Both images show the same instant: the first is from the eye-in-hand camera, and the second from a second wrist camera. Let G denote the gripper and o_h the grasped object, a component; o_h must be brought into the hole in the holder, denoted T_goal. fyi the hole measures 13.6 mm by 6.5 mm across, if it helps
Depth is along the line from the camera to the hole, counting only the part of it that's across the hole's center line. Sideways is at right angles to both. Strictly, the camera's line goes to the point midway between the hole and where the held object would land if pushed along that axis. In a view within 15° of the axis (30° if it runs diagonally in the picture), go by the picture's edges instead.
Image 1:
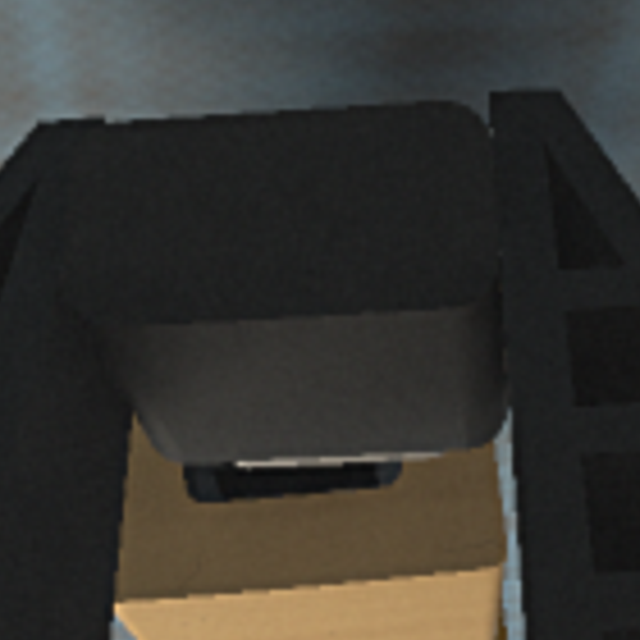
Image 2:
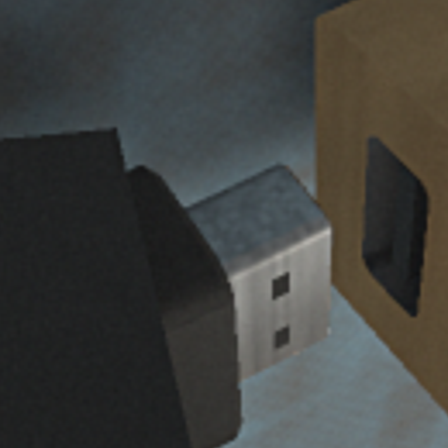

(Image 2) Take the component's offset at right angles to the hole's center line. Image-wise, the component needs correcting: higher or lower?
Lower
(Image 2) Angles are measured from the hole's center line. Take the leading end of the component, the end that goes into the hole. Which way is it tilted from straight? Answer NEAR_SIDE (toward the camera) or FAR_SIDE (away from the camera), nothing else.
NEAR_SIDE
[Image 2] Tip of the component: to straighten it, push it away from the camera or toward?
Away
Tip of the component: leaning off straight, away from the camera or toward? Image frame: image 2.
Toward
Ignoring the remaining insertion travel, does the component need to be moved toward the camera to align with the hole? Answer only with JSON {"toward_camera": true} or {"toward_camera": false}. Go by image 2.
{"toward_camera": false}
